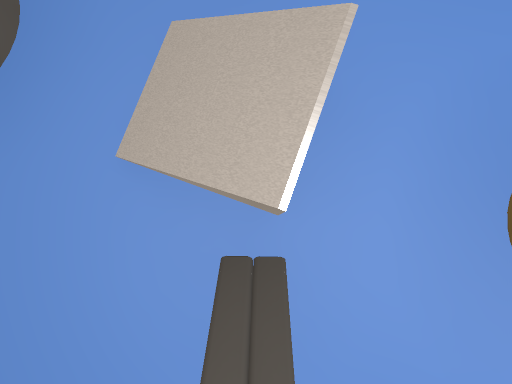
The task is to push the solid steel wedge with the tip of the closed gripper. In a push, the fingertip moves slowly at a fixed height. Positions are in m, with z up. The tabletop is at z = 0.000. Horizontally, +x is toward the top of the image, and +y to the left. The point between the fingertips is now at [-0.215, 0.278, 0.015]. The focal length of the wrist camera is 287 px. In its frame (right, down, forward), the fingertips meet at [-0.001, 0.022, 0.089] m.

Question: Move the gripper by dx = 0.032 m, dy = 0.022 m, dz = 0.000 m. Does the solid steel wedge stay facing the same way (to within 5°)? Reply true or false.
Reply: false

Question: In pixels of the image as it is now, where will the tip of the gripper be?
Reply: [186, 161]

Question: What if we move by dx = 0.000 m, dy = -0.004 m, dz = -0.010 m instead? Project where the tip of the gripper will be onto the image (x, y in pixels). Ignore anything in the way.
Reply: [266, 259]
